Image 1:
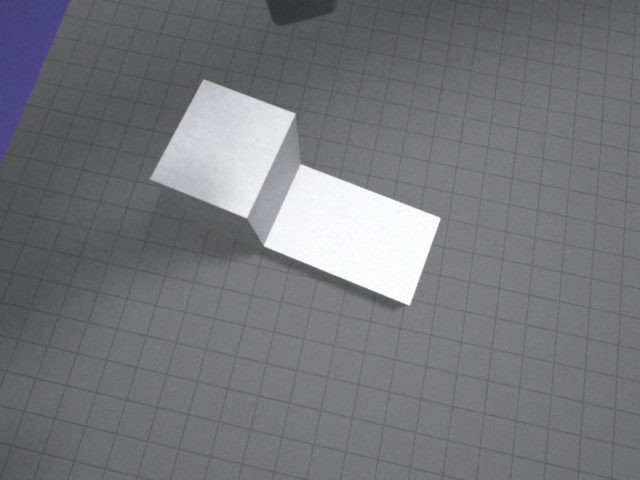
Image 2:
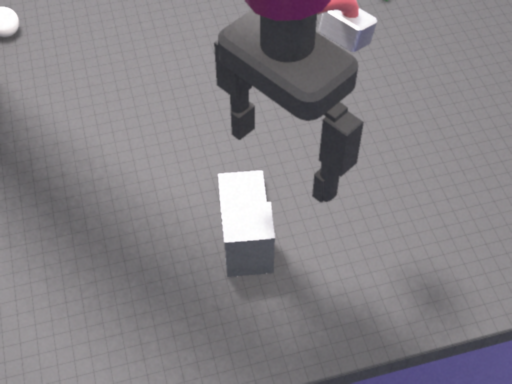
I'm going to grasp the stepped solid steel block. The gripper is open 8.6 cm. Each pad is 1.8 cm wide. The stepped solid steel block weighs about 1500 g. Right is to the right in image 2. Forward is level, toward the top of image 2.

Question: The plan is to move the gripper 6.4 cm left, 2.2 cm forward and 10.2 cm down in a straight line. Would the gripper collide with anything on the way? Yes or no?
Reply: Yes
